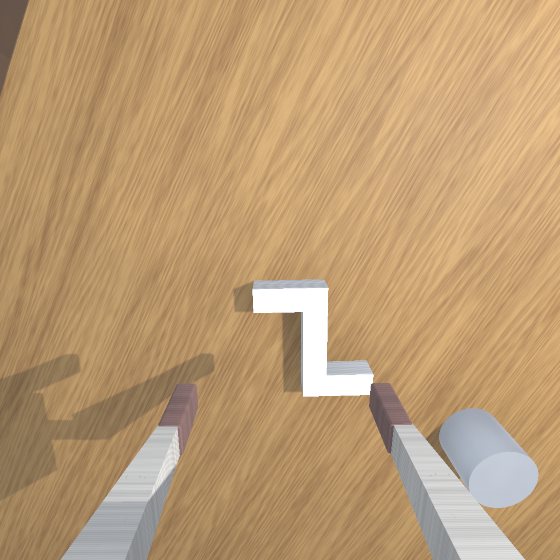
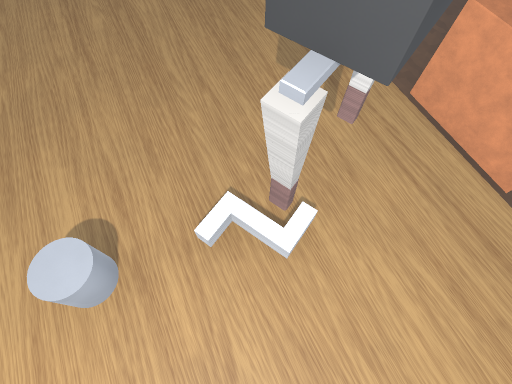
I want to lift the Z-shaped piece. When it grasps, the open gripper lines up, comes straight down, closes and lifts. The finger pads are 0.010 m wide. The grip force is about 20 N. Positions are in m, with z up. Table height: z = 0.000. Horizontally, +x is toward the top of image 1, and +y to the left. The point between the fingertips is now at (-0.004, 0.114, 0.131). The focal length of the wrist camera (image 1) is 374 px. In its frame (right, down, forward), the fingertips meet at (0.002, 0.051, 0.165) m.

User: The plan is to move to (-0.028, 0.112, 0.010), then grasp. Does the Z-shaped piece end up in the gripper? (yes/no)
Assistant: yes

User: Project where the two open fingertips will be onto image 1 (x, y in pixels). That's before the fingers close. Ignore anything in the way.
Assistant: (232, 332) and (331, 332)

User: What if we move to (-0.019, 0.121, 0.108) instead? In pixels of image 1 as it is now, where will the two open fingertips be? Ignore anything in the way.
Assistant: (194, 394) and (342, 394)

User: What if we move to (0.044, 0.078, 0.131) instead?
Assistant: (278, 291) and (464, 291)
